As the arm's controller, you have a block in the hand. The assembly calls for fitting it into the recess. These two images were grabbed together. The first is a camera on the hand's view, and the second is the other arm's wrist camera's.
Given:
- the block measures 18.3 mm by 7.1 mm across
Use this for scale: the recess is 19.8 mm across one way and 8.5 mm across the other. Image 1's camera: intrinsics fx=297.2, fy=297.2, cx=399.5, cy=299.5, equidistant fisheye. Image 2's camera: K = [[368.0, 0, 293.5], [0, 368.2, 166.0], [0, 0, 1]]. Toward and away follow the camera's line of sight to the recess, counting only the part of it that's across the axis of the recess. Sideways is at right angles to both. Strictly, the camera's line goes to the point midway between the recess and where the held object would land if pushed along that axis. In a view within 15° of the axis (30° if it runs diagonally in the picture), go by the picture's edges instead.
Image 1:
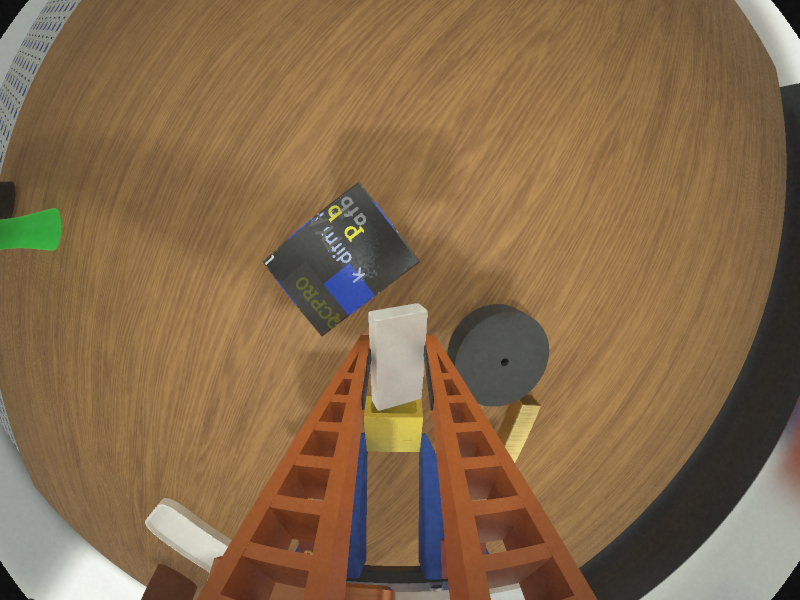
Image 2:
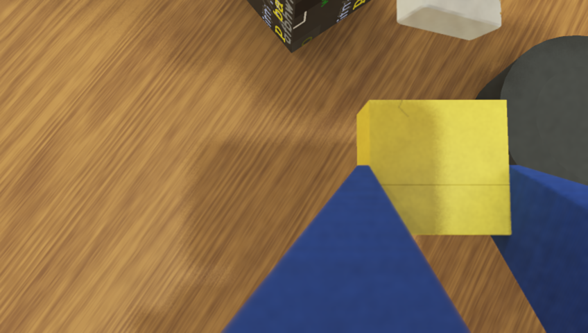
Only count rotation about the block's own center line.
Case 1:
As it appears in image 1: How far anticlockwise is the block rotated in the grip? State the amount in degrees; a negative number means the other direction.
25
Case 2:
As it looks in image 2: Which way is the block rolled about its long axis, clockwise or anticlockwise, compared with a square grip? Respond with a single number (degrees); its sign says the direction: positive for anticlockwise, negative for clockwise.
-25
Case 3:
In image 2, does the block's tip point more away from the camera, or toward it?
toward
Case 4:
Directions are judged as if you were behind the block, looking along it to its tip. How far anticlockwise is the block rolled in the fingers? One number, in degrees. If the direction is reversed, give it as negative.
25
